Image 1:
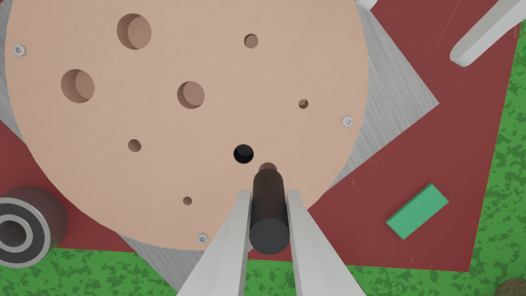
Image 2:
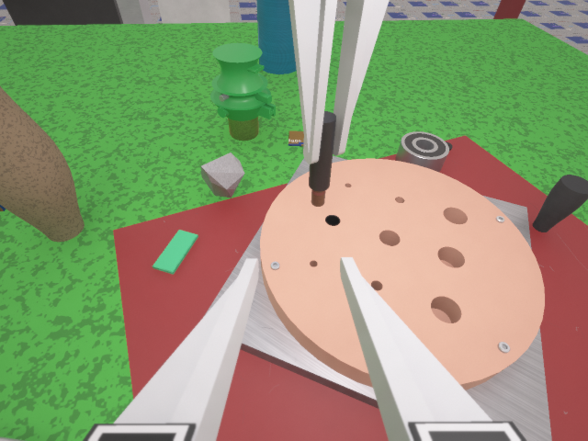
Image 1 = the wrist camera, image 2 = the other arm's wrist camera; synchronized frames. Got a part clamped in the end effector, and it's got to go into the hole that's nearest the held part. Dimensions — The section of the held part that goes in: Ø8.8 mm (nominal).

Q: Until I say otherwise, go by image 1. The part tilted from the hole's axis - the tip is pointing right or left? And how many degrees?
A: 1 deg left

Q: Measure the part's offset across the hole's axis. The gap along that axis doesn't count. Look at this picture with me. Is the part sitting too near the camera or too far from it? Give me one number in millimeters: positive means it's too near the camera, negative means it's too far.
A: -1.3 mm

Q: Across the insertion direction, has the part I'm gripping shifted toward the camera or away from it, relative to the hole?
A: It has shifted away from the camera.

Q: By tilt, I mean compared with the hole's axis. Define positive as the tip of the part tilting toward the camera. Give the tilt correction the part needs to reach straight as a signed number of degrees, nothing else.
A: -3

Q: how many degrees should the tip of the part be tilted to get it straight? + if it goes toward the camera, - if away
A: -3°
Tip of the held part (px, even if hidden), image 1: (267,170)
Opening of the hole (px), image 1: (243,154)
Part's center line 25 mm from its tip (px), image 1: (268,192)
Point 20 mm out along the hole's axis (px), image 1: (241,164)
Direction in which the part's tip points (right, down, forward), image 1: [0.00, -0.29, 0.96]
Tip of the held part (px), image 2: (317,202)
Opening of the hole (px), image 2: (332,220)
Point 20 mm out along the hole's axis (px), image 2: (336,199)
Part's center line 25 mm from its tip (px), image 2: (320,171)
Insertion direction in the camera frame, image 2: [-0.04, 0.68, 0.74]
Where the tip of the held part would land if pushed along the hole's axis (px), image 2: (315,223)
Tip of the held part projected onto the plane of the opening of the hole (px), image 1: (267,159)
